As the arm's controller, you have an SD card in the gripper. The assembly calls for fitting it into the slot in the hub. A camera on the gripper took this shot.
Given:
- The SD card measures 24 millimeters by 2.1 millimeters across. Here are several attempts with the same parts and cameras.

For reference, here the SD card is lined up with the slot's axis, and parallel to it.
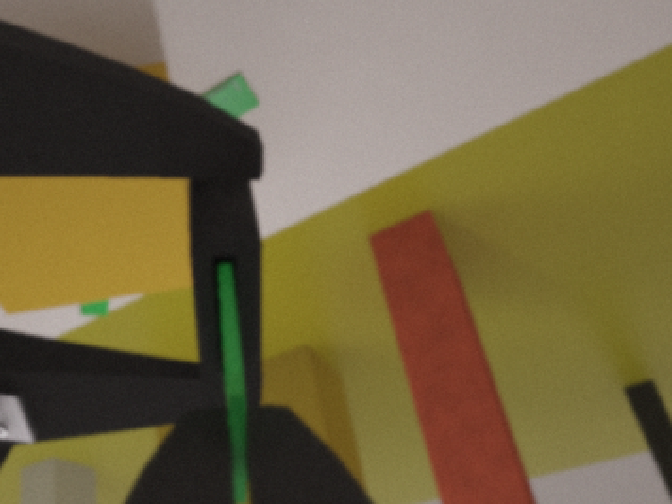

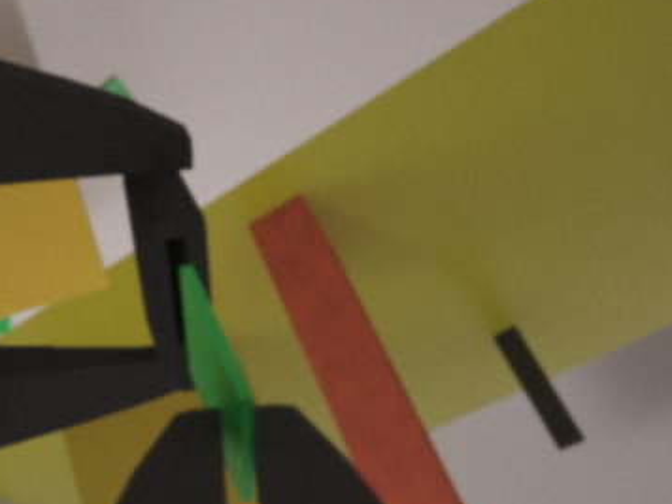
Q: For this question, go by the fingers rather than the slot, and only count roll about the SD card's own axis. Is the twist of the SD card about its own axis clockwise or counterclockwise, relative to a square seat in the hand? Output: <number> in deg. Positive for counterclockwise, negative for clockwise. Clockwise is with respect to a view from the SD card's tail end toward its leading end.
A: 0
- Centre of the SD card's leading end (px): (190, 322)

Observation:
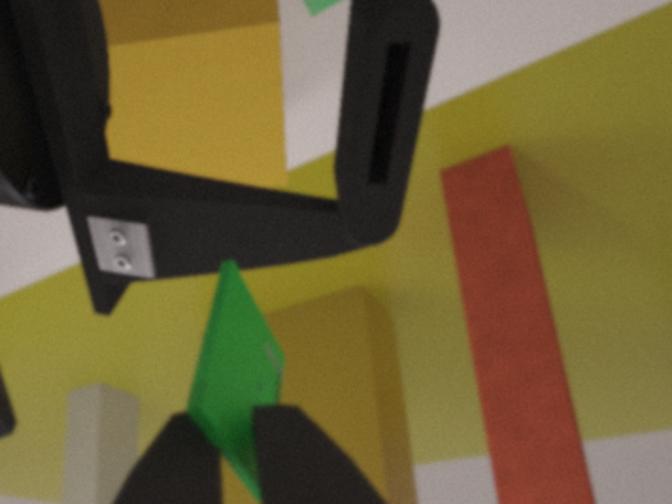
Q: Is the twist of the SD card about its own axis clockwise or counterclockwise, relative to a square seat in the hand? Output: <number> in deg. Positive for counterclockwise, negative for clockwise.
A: 23
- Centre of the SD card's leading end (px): (255, 312)

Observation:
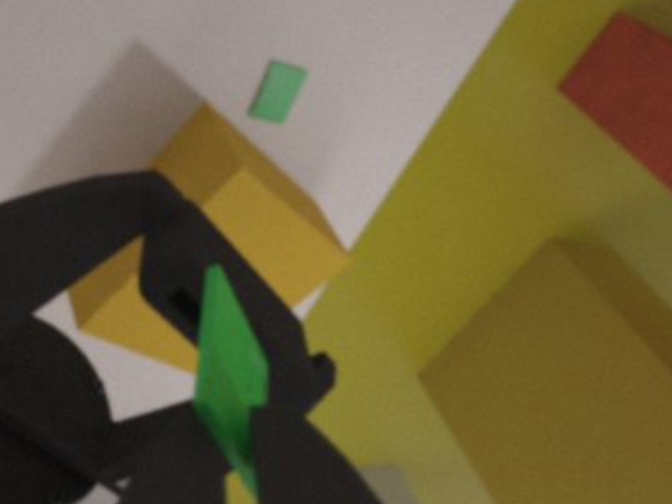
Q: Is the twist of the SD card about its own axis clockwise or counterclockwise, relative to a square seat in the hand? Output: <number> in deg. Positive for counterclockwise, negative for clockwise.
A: 20
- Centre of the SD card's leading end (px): (239, 318)

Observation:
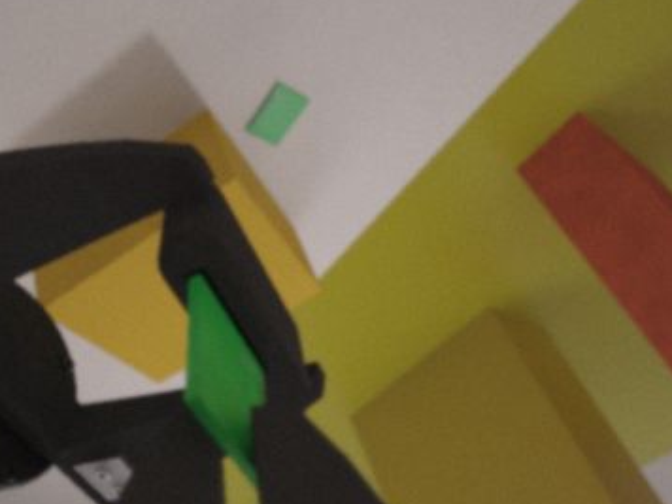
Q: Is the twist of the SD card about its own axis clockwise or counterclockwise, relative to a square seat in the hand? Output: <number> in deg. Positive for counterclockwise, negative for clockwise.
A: 26
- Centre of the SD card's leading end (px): (227, 327)

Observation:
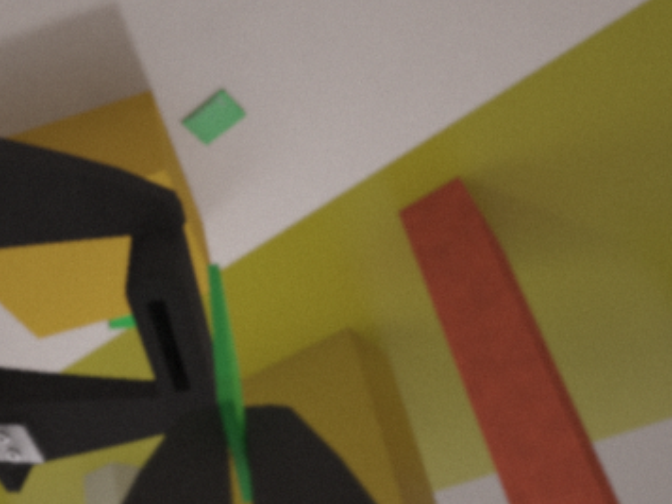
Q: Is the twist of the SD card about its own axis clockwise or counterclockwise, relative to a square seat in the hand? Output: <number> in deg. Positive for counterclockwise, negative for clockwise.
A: 7
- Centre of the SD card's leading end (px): (223, 318)
